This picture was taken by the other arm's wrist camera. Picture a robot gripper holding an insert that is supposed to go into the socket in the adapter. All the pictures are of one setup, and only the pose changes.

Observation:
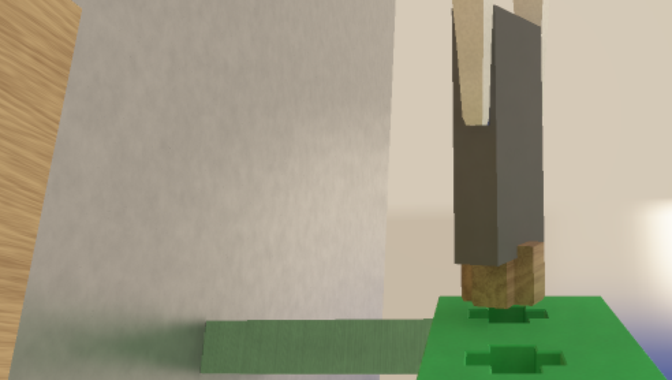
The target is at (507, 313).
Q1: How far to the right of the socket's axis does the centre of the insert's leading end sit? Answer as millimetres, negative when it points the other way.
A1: -1.0
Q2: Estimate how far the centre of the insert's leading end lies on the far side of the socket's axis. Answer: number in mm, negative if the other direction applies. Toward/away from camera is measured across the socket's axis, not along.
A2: -1.9
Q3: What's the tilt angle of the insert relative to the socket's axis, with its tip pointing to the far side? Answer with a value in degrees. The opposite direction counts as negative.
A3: 0
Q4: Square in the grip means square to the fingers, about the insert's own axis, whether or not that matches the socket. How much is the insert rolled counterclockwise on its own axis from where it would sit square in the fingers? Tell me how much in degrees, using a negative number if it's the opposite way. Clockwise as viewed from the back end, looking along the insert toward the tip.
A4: 0
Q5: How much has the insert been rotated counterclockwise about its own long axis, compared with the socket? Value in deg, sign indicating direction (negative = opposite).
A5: -22
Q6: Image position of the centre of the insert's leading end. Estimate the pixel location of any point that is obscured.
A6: (503, 300)
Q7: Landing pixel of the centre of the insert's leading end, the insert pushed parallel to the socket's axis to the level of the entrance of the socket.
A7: (503, 315)
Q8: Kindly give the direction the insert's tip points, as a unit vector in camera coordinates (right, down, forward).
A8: [0.01, 1.00, -0.04]
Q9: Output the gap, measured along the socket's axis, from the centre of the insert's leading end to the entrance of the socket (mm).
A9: 3.9

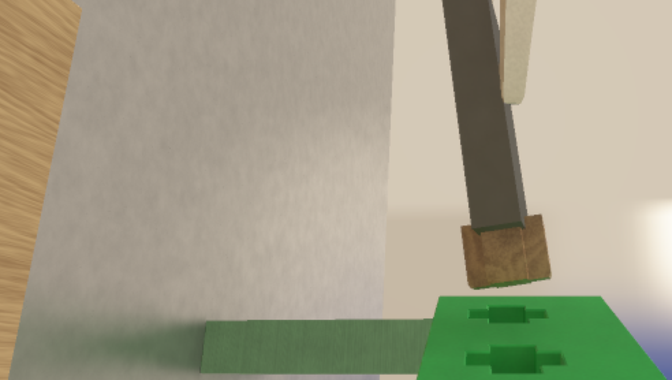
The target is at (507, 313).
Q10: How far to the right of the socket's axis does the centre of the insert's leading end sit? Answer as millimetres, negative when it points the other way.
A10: 1.0
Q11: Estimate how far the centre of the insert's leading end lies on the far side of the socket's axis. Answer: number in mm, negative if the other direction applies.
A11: -16.4
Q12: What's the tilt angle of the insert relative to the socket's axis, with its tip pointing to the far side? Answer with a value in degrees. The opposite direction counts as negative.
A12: -14
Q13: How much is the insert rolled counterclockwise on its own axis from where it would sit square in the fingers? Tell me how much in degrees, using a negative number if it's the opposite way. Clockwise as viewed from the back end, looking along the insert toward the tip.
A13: -18
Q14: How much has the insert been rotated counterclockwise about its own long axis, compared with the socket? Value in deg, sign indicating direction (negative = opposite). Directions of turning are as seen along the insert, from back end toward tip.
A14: -6
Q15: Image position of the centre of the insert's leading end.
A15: (511, 283)
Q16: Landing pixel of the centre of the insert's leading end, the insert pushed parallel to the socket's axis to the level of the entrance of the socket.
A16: (511, 329)
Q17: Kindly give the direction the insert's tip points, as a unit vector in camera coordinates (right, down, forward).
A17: [0.13, 0.95, -0.29]
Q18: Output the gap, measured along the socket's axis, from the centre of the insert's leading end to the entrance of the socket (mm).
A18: 10.8

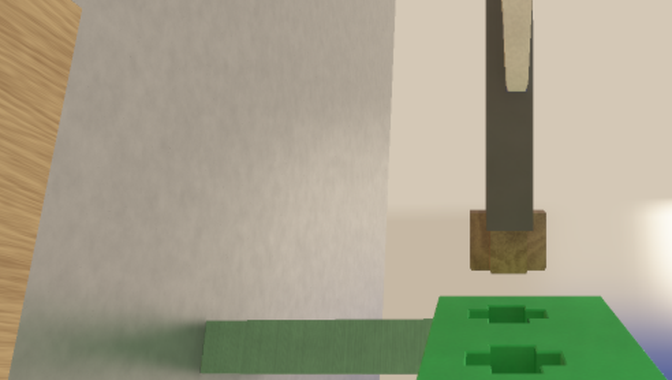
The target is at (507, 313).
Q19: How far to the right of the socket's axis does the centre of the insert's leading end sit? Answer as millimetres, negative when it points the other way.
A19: 0.0
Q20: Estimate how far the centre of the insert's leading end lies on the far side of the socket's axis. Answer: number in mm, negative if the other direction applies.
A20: 0.0
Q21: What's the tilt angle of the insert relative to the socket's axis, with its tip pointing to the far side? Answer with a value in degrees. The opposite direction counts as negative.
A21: 0
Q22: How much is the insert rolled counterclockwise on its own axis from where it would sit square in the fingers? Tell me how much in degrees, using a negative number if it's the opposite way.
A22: 0
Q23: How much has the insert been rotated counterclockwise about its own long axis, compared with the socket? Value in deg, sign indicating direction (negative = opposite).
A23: 0
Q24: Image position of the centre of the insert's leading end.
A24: (507, 267)
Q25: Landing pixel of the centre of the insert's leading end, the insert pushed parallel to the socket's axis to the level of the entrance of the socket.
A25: (507, 313)
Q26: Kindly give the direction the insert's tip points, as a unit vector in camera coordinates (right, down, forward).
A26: [0.00, 1.00, -0.04]
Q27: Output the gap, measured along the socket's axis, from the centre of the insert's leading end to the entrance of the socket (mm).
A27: 11.9

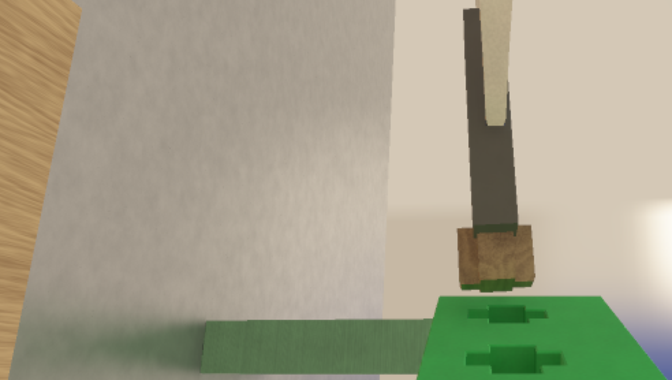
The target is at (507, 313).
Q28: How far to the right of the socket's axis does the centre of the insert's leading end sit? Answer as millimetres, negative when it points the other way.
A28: -2.7
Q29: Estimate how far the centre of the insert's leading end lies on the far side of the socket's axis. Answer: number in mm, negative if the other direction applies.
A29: 0.6
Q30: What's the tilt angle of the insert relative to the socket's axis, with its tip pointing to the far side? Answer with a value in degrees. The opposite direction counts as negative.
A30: -21
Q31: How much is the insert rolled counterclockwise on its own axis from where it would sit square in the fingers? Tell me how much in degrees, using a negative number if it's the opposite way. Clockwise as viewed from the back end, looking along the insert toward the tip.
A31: 1
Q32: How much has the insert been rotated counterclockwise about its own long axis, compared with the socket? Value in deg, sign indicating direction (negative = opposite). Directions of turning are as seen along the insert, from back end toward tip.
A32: 1
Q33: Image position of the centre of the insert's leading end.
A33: (497, 285)
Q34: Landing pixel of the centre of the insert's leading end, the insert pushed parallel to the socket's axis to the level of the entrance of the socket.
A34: (497, 312)
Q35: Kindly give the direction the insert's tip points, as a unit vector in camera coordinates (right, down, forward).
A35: [0.05, 0.92, -0.39]
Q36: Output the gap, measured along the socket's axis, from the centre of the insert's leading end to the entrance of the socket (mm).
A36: 7.1

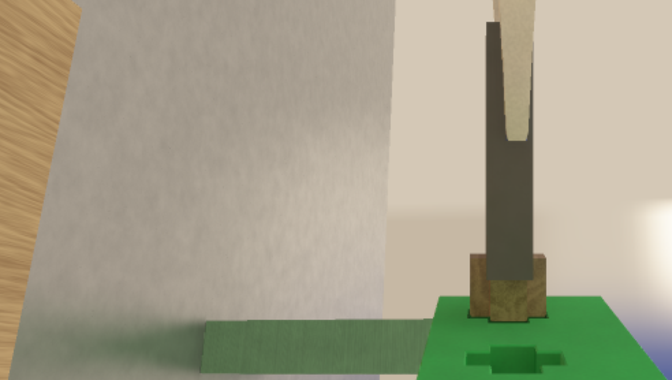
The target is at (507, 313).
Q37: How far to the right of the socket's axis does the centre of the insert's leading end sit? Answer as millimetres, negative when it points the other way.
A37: 0.0
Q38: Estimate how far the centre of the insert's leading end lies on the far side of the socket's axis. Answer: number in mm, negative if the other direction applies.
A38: 0.2
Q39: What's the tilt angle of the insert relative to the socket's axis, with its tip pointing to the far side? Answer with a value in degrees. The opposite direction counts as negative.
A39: 0
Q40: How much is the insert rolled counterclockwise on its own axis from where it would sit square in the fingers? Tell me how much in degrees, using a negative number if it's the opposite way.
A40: 0
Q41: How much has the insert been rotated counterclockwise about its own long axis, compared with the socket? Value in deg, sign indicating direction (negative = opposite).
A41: 0
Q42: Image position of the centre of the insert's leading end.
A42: (507, 312)
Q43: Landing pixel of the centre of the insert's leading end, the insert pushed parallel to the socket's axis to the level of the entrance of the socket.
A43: (507, 313)
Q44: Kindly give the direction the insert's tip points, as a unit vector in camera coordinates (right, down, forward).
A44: [0.00, 1.00, -0.04]
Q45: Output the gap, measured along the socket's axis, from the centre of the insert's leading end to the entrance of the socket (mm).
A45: 0.2

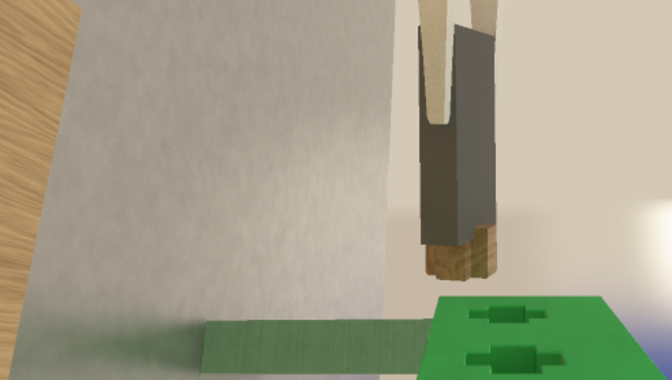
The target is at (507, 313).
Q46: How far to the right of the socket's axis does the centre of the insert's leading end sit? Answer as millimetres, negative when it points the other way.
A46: -12.9
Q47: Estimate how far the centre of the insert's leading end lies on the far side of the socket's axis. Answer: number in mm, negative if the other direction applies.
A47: 30.8
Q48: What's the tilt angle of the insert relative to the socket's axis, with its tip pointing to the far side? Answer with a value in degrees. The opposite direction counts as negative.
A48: 3
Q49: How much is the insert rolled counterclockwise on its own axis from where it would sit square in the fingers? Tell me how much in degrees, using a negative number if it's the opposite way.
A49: 0
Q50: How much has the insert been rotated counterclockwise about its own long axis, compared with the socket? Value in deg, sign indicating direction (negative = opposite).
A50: -18
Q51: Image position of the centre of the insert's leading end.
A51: (461, 273)
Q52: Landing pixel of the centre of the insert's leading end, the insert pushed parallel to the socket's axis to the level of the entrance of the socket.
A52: (461, 290)
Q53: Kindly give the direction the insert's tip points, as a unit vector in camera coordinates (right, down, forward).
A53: [0.01, 1.00, 0.01]
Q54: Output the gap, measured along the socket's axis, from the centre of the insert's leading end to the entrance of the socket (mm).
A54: 5.0

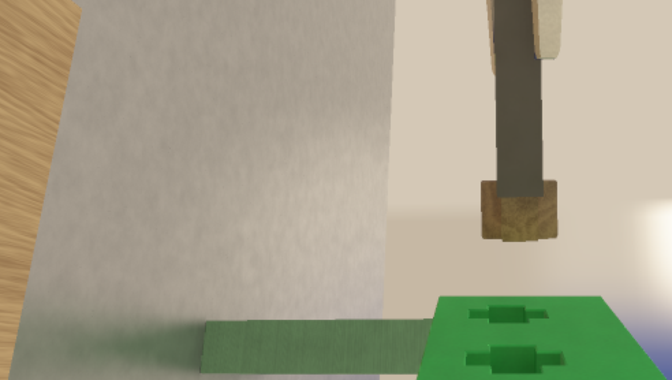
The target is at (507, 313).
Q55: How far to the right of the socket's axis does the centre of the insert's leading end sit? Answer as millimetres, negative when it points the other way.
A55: 3.1
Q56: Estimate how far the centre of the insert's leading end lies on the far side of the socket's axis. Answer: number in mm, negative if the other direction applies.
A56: 1.2
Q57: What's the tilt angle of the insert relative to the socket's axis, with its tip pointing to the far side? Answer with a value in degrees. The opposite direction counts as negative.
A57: 0
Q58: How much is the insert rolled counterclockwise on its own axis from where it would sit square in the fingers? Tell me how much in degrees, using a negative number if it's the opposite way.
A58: -15
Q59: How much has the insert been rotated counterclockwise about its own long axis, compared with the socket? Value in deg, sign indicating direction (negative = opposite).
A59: -2
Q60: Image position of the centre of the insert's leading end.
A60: (519, 237)
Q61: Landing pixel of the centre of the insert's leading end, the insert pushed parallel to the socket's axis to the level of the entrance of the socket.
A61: (519, 312)
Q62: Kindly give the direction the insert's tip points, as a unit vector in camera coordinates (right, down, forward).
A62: [0.01, 1.00, -0.04]
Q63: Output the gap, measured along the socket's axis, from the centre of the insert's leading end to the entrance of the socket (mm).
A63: 19.8

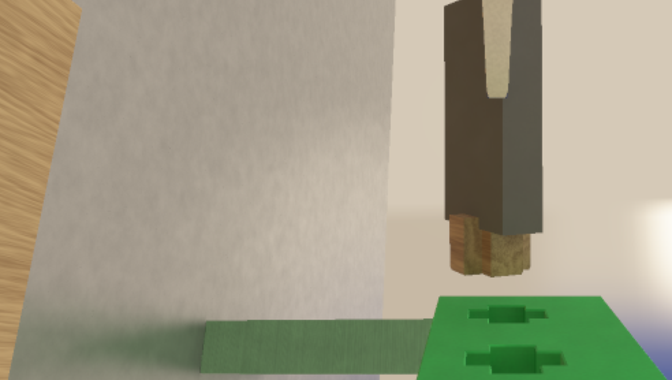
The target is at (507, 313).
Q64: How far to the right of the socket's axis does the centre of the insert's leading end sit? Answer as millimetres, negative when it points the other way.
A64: -4.5
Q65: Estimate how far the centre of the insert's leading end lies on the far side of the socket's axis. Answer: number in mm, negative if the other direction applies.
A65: 4.4
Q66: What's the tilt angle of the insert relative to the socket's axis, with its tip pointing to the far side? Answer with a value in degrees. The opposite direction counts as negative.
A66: 1
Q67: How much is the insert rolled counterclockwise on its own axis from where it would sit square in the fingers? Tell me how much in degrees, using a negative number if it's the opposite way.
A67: 25
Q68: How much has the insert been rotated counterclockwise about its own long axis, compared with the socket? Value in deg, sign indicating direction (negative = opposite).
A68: 25
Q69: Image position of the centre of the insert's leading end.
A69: (490, 269)
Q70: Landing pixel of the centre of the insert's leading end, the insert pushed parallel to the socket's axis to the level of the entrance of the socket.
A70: (490, 309)
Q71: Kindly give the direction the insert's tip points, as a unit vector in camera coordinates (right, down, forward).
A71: [0.00, 1.00, -0.02]
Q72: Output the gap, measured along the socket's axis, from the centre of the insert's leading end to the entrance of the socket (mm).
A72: 10.6
